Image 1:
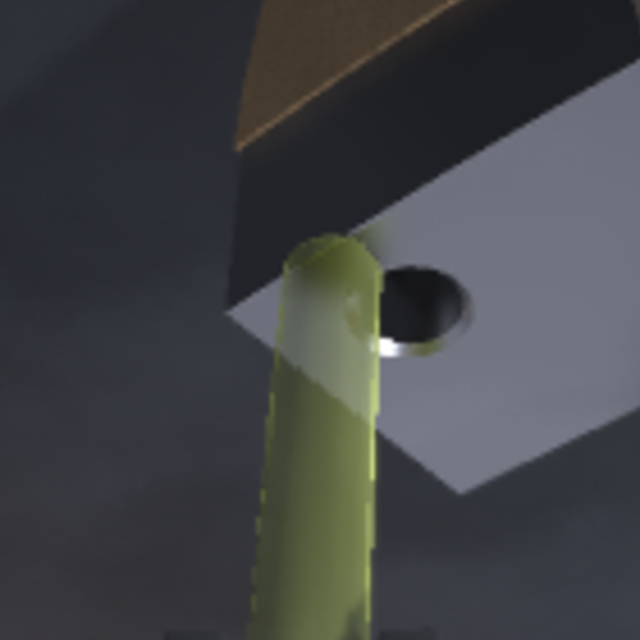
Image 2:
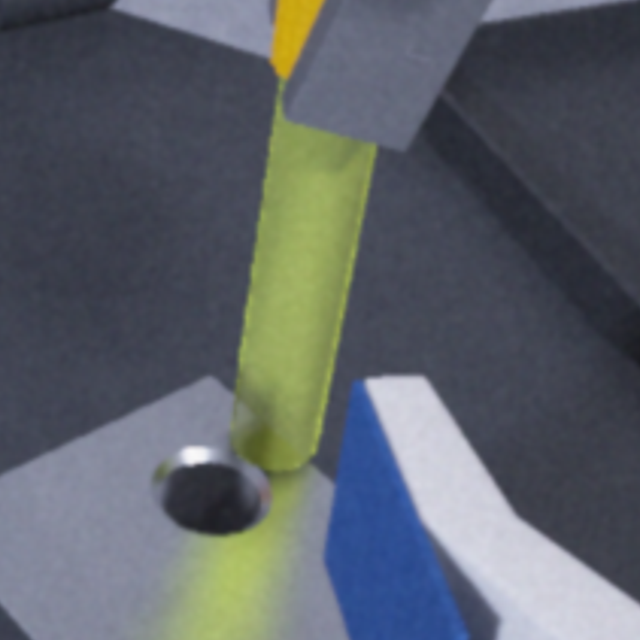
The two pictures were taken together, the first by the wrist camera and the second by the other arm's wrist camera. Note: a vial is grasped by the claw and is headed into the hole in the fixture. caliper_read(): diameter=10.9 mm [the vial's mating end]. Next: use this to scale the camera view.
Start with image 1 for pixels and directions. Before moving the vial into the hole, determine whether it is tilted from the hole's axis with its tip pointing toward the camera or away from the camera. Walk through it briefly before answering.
If it were straight, the vial would be seen about 42° from end-on
It's seen about 44° from end-on
Its tail end leans 44 - 42 = 2° away from the camera, so its tip points toward the camera
So: toward

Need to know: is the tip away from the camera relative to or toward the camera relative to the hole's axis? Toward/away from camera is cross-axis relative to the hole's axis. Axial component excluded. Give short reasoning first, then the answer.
Image 1: tip at [332, 267], hole at [409, 313]
Image 2: tip at [272, 444], hole at [211, 491]
Let g be the gap along the axis, d the offset away from image 1's camera, and s the offset to the right in image 1
s ≈ -8.8 mm
In image 1 it looks -5.5 mm out along the axis: 0.69 g + 0.72 d + 0.03 s = -5.5
In image 2 it looks 6.3 mm across the axis (right is positive): -0.99 d + 0.14 s = 6.3
Solving: g = 0.4 mm, d = -7.6 mm
So: toward

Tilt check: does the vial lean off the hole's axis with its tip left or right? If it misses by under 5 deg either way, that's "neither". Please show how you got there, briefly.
Tip at [332, 267]
30 mm back along its center line: [318, 479]
If it were straight, that would be at [328, 473]
The difference has a component of 10.4 px left
At about 10.2 px/mm, that's 10.4 / 10.2 = 1.0 mm
Its tail end leans asin(1.0 / 30) = 2° that way, so its tip points right
So: neither
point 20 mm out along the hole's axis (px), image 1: [413, 442]
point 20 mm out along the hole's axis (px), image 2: [234, 371]
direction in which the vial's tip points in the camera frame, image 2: [0.03, 0.71, 0.71]
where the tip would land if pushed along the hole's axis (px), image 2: [271, 446]
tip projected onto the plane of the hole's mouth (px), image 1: [332, 265]

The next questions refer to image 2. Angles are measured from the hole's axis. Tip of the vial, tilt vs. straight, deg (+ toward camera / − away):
2°

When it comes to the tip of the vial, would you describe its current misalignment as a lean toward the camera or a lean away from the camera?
Toward
